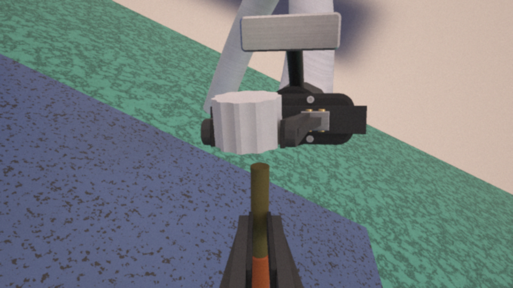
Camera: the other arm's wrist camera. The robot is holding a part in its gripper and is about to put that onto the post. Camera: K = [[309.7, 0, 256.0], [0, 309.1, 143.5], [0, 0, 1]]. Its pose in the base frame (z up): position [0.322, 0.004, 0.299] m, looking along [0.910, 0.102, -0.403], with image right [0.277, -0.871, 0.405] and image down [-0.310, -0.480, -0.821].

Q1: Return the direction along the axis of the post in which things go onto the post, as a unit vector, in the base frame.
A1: [0.00, -0.42, -0.91]
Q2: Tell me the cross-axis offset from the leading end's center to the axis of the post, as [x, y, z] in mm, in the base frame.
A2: [2.1, -3.3, 1.5]
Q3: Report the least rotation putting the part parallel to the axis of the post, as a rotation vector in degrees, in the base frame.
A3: [2, 1, 0]
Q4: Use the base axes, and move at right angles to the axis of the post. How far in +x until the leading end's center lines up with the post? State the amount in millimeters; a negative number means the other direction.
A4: +2
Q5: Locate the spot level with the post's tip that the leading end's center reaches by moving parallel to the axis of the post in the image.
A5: (249, 167)
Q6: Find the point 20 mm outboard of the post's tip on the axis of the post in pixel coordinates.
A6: (260, 114)
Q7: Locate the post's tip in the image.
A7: (259, 166)
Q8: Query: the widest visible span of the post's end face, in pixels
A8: 19 px
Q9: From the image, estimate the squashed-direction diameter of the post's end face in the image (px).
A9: 7 px
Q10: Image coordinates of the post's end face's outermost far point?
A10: (259, 162)
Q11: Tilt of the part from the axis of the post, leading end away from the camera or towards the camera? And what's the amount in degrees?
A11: 0°
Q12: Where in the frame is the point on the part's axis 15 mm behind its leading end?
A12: (246, 102)
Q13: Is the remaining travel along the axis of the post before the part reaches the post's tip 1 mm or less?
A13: no
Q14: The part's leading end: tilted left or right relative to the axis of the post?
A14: right
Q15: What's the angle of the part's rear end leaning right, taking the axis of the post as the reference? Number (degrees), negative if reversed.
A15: -2
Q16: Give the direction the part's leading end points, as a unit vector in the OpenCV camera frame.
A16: [0.04, 0.95, 0.32]
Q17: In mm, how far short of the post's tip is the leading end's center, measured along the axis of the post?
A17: 10 mm
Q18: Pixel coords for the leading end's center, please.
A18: (248, 142)
